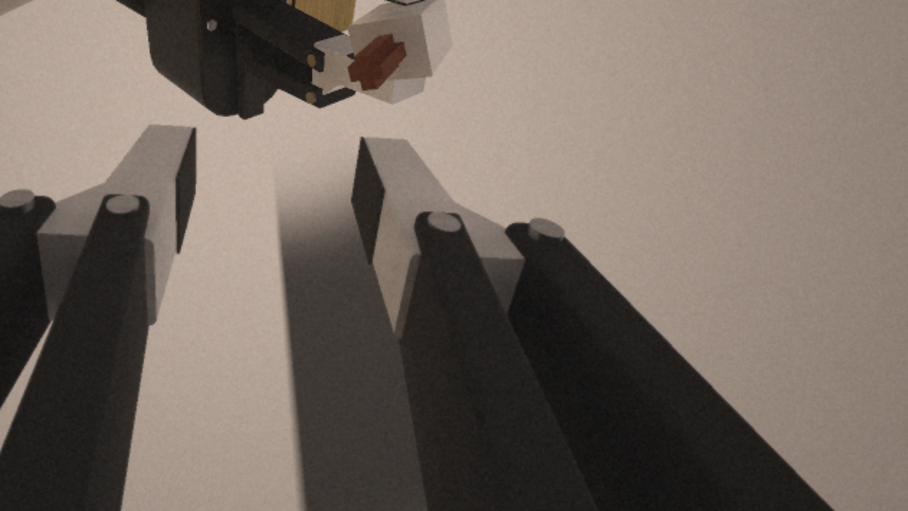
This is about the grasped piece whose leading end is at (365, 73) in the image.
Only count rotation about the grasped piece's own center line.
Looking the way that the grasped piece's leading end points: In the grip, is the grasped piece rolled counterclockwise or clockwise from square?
Clockwise
